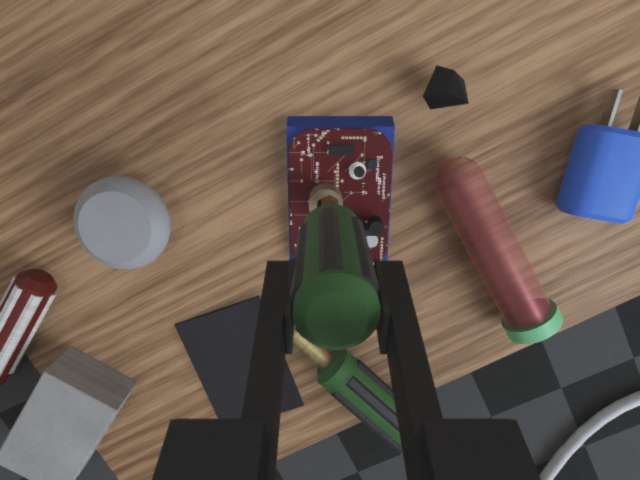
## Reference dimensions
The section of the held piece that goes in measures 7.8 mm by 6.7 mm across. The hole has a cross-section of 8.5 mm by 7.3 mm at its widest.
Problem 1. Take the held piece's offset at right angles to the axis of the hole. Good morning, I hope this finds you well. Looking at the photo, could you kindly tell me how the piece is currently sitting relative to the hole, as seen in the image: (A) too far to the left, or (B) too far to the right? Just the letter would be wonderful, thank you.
B

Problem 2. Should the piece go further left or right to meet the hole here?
left

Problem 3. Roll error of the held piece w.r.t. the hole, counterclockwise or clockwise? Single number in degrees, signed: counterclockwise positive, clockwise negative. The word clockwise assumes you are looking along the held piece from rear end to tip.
0

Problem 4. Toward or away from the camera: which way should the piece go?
Away from the camera

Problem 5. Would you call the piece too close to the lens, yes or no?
Yes

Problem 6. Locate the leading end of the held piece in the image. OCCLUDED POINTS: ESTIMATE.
(329,203)

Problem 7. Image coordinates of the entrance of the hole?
(325,206)

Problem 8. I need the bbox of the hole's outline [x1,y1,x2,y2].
[317, 196, 334, 215]

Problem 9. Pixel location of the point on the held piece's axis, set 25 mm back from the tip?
(330,223)

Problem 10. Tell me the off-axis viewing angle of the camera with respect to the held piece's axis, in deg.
17

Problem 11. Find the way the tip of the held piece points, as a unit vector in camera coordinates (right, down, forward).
[0.00, -0.36, 0.93]

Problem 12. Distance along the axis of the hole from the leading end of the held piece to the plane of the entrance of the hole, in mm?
5 mm

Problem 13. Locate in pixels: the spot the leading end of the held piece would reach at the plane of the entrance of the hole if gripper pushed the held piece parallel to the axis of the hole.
(329,200)

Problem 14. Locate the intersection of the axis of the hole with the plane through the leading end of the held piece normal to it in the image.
(326,209)
